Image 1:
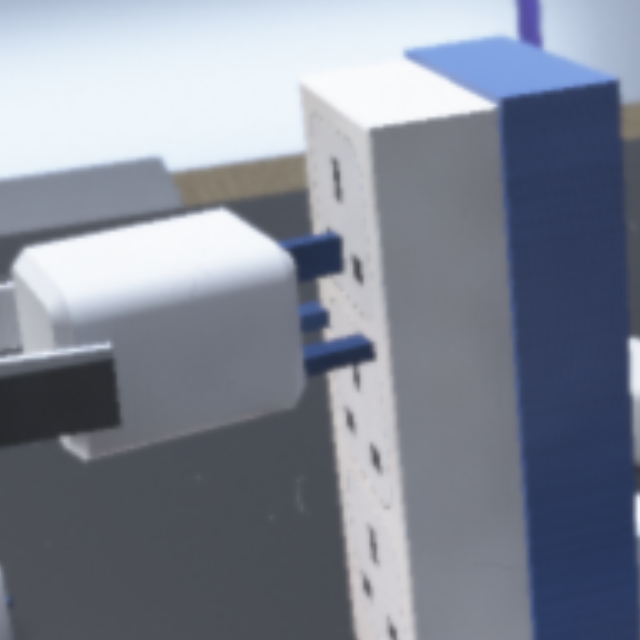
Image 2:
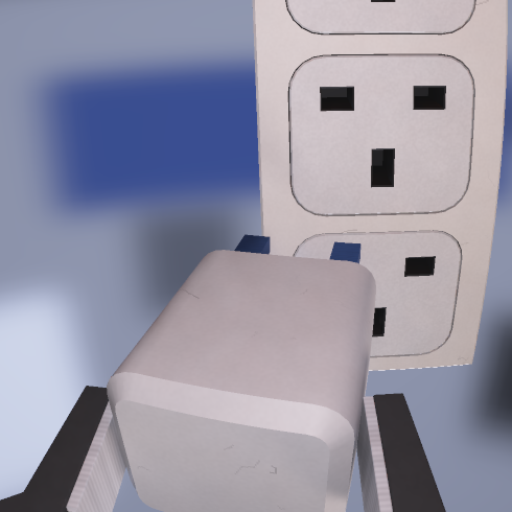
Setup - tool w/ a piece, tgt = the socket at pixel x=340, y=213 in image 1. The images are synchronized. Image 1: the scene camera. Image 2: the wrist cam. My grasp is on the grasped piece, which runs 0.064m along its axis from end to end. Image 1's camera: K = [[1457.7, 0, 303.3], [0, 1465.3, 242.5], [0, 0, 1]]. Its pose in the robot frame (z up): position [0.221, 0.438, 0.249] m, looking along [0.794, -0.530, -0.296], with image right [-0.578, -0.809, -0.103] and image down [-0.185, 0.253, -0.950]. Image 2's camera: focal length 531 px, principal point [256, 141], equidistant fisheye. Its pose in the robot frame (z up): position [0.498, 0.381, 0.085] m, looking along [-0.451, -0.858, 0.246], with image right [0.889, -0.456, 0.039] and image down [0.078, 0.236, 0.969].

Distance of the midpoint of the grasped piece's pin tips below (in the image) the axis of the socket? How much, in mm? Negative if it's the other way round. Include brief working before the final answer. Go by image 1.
Tip at [343, 286], socket at [340, 213]
Gap along the axis ≈ 5.4 mm
Pushed straight in, it lands at [368, 281]
Its miss has a component of 71.8 px down in the image
Scale that way ≈ 4.74 px/mm
Offset = 71.8 / 4.74 = 15.1 mm
Final answer: 15.1
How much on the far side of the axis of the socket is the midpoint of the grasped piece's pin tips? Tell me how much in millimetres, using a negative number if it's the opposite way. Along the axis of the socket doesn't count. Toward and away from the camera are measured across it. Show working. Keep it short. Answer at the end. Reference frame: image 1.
Image 1: tip at [343, 286], socket at [340, 213]
Image 2: tip at [302, 279], socket at [376, 299]
Let g be the gap along the axis, d the offset away from image 1's camera, and s the offset downward in image 1
s ≈ 15.1 mm
In image 1 it looks 1.8 mm out along the axis: 0.98 g + 0.22 d - 0.01 s = 1.8
In image 2 it looks -16.9 mm across the axis (right is positive): 1.0 d - 0.07 s = -16.9
Solving: g = 5.5 mm, d = -15.8 mm
Final answer: -15.8
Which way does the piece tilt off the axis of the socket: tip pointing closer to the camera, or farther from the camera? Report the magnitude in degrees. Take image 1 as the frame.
farther, 10°
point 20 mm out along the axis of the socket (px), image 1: [250, 228]
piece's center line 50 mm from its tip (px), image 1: [109, 339]
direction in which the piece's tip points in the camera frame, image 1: [0.91, -0.19, 0.36]
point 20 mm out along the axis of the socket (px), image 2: [386, 343]
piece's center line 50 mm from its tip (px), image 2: [246, 420]
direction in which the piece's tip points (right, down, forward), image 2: [0.26, -0.26, 0.93]
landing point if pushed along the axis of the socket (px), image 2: [302, 269]
